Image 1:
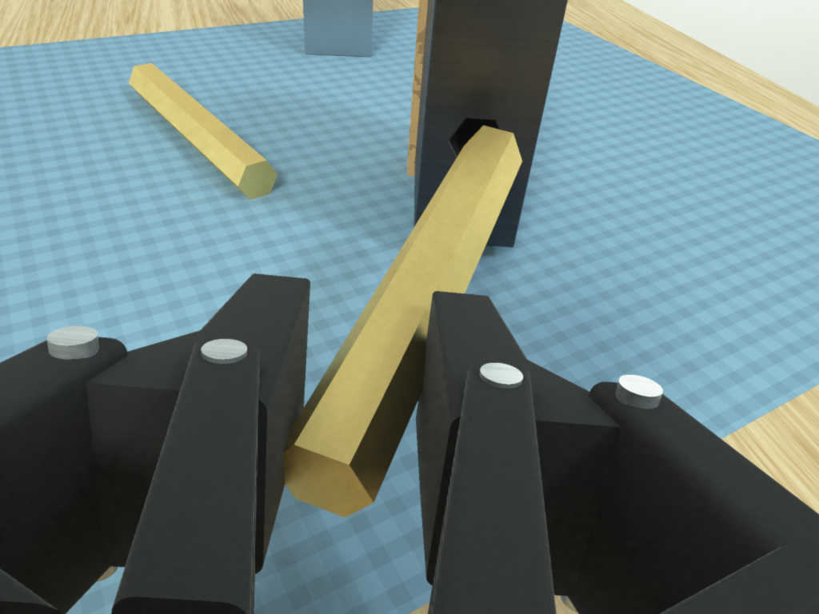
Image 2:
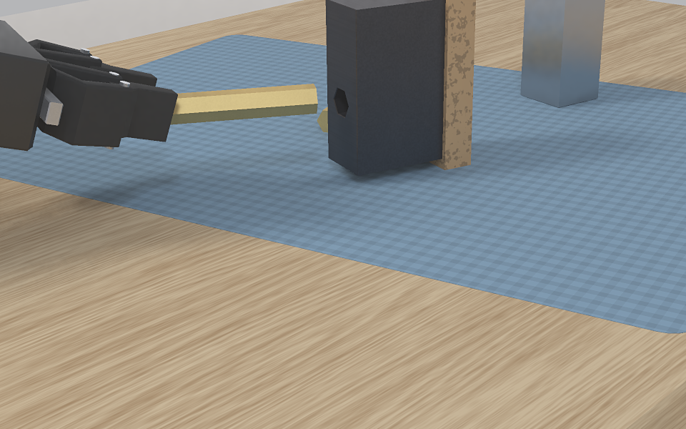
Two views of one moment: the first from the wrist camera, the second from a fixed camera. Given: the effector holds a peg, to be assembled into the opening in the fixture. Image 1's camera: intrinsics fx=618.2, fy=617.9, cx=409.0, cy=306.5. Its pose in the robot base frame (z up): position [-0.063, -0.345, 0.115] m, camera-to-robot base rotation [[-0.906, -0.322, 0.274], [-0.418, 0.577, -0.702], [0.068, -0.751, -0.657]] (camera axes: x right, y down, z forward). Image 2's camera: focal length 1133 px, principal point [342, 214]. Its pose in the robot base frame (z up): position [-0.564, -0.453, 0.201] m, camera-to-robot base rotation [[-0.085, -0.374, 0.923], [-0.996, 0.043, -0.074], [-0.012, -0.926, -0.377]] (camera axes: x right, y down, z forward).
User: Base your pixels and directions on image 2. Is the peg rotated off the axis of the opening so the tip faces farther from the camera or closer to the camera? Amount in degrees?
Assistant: closer, 17 degrees
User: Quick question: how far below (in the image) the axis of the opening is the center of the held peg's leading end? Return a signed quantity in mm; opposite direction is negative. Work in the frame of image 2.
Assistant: -4.1
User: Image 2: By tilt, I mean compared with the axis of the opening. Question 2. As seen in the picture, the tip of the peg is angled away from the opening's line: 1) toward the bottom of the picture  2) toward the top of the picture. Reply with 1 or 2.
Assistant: 1
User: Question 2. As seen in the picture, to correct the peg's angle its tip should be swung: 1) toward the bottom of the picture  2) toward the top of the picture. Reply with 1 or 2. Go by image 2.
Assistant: 2
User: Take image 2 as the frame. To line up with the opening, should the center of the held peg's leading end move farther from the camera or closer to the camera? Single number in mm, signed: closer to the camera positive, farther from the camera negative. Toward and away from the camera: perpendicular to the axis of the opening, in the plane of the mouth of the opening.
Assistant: -3.6
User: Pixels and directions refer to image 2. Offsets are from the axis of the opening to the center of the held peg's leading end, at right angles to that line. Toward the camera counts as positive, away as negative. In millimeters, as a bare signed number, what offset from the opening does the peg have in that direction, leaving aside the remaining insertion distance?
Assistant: 3.6
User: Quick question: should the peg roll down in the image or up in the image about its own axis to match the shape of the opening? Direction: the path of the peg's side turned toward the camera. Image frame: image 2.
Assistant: up
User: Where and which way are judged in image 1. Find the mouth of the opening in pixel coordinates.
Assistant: [477, 143]
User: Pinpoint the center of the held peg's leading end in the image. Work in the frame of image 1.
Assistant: [492, 153]
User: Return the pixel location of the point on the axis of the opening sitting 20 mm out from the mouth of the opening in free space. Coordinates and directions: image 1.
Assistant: [482, 180]
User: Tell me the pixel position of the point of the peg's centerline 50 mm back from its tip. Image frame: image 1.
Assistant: [433, 267]
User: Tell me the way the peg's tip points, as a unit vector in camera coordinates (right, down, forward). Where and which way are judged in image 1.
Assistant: [0.32, -0.61, 0.72]
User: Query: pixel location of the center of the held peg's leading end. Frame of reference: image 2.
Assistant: [315, 98]
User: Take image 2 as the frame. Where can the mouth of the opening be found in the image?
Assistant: [340, 102]
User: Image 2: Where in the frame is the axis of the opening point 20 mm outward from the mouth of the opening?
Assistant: [305, 108]
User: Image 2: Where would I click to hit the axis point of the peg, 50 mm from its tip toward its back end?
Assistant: [213, 106]
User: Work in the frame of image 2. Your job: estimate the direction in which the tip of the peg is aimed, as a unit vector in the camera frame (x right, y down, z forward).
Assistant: [0.98, -0.09, 0.16]
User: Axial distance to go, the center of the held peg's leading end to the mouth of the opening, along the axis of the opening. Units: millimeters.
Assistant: 15.4 mm
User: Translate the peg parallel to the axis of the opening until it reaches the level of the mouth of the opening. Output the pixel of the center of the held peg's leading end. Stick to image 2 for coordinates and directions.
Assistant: [342, 94]
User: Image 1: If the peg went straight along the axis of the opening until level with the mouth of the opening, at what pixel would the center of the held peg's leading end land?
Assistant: [487, 126]
